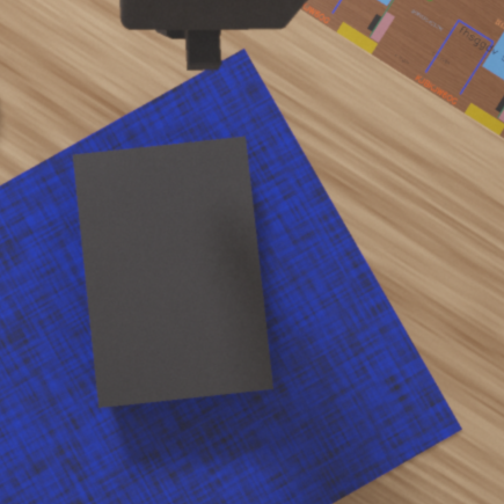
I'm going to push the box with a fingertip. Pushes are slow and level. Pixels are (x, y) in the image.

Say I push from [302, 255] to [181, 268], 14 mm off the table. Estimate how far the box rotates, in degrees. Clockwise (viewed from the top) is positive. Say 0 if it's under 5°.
0
